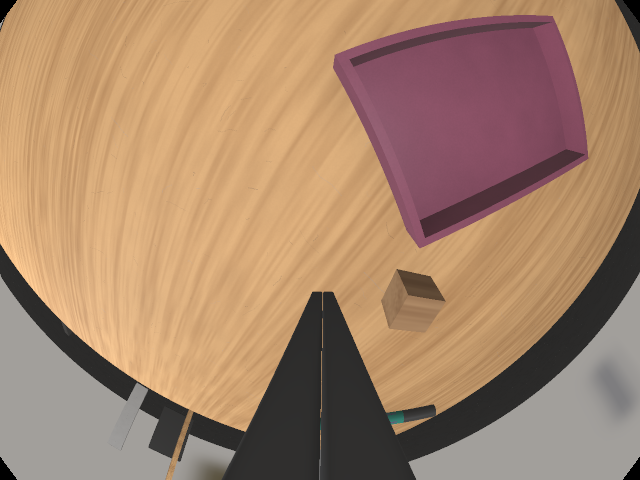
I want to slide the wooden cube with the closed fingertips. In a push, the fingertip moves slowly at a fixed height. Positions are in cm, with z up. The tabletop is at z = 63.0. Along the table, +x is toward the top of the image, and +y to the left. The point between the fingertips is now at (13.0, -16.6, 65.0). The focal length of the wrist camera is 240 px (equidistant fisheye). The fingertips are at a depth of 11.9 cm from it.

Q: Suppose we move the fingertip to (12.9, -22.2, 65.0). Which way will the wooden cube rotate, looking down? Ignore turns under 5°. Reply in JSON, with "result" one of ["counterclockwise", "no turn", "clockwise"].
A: {"result": "clockwise"}

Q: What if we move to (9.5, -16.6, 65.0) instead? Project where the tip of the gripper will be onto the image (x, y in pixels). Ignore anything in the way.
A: (322, 344)

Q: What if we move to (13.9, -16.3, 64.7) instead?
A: (317, 284)

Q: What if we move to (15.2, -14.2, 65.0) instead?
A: (271, 263)
